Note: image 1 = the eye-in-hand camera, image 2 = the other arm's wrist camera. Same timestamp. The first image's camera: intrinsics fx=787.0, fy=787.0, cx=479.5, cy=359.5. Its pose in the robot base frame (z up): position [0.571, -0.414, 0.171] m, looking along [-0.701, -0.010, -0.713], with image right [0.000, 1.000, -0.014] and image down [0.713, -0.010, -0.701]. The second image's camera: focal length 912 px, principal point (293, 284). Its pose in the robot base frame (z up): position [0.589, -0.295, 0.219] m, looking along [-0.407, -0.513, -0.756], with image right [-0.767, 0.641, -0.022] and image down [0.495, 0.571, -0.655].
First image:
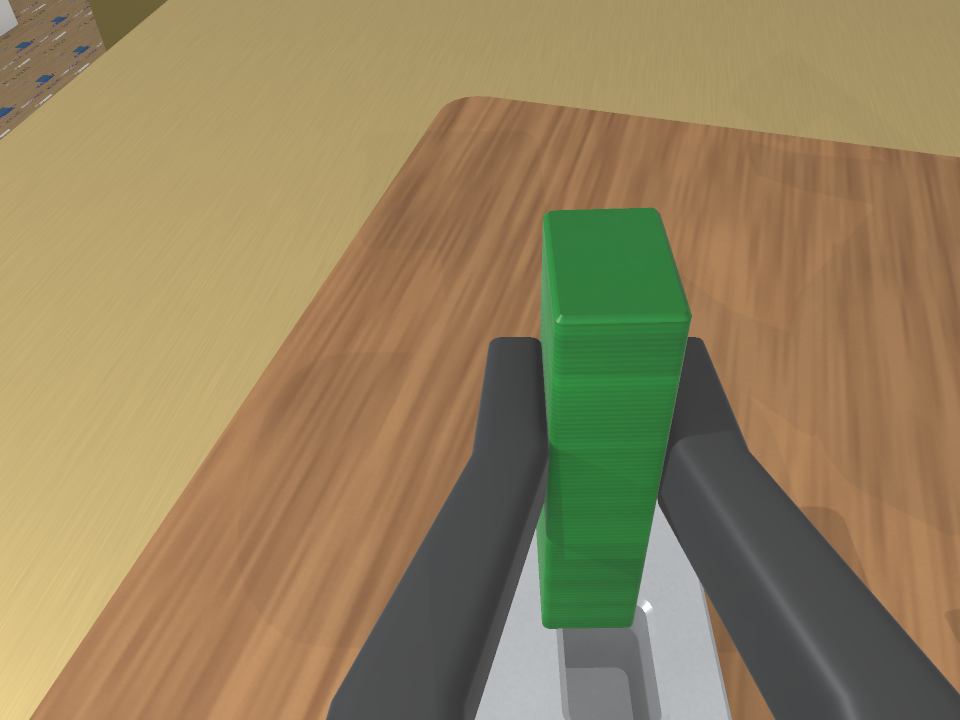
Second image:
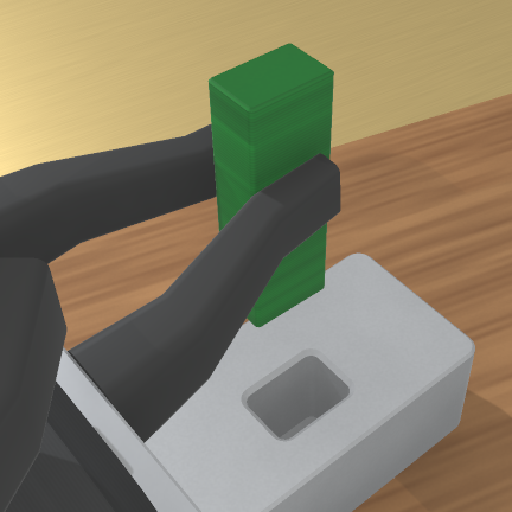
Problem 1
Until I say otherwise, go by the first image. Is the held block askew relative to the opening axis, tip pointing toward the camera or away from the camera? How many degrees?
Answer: 3° toward

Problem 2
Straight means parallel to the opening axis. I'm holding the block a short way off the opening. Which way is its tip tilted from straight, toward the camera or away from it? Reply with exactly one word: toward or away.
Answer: toward

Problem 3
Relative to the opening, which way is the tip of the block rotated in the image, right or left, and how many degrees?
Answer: Right, 2 degrees
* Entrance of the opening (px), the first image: (610, 659)
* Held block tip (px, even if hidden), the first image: (581, 570)
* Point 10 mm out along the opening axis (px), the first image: (616, 634)
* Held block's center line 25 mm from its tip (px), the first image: (592, 461)
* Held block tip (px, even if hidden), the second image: (274, 292)
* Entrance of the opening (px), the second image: (298, 393)
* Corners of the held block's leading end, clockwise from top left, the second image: (225, 296), (289, 260), (322, 288), (258, 327)
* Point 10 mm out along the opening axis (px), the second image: (297, 369)
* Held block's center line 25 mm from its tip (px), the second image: (273, 208)
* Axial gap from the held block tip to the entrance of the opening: 31.1 mm
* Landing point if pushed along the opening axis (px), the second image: (279, 373)
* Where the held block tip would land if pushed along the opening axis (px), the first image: (567, 659)
